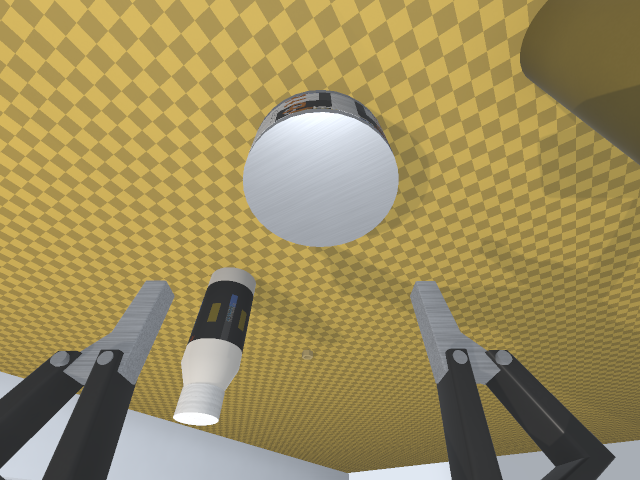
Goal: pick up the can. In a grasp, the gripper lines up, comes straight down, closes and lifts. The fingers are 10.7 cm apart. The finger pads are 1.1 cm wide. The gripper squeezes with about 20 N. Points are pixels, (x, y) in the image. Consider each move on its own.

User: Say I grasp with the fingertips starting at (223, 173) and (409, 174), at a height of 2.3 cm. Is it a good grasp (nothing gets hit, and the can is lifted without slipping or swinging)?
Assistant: Yes.

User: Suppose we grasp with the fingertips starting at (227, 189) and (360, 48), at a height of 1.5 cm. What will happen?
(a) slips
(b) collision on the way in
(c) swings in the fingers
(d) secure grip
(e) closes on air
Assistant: a

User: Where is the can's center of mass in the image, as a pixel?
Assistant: (320, 175)

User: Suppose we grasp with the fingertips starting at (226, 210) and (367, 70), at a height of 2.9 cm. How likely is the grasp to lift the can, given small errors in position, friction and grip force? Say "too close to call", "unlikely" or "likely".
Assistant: too close to call

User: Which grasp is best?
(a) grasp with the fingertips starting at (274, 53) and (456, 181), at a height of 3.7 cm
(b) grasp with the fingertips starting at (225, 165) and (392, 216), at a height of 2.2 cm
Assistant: (b)

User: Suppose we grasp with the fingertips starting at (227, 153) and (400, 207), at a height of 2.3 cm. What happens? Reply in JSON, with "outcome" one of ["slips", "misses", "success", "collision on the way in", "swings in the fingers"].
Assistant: {"outcome": "success"}
